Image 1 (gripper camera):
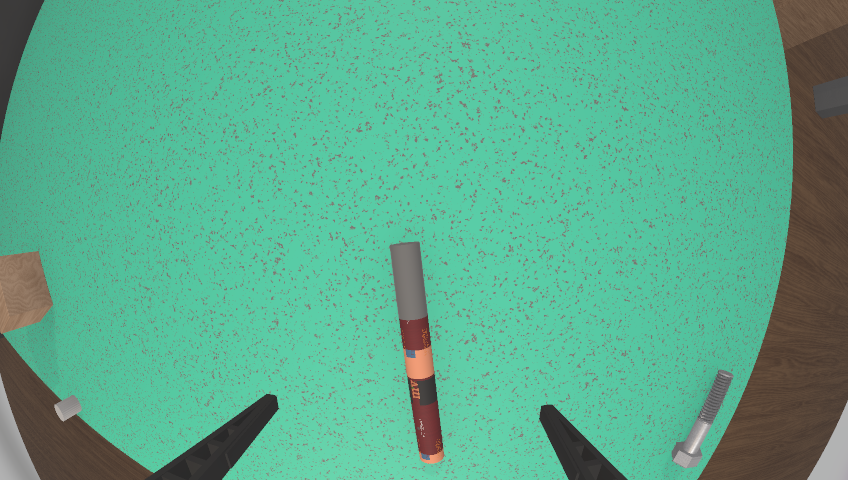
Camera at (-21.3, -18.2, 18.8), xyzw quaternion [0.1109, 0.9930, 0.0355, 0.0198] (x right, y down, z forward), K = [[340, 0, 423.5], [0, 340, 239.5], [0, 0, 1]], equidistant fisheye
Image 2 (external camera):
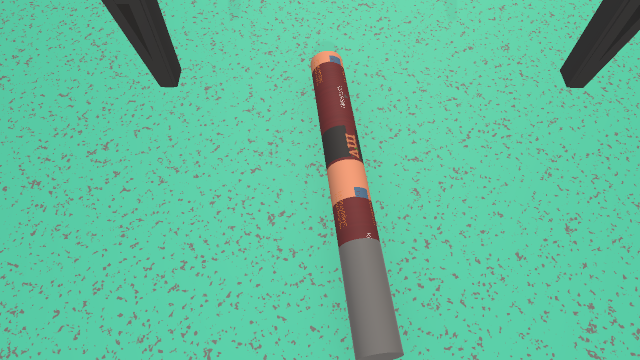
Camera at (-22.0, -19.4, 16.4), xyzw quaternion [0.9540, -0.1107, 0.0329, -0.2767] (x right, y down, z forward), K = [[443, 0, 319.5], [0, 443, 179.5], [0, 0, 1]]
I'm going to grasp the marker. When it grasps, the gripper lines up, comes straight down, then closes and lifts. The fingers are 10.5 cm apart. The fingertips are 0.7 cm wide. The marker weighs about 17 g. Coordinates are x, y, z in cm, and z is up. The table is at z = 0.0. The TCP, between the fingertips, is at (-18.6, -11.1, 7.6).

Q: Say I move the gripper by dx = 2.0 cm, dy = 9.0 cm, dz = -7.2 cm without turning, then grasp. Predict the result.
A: The fingers miss it, and close on air.

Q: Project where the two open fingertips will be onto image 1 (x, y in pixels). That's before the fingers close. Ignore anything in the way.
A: (342, 459) and (494, 464)

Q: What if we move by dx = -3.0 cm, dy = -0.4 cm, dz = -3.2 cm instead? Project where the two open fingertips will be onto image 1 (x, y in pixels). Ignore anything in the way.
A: (357, 354) and (578, 352)

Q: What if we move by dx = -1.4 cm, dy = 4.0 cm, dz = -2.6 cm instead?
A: (351, 441) and (558, 439)

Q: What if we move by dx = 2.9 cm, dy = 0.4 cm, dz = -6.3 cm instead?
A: (282, 360) and (460, 370)

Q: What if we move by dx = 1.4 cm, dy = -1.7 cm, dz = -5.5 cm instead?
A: (287, 327) and (480, 334)

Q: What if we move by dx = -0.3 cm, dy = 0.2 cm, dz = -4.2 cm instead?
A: (316, 365) and (522, 371)

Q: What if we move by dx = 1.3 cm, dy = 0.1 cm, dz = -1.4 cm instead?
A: (268, 391) and (503, 404)

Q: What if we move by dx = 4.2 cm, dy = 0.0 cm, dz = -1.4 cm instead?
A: (221, 390) and (436, 416)
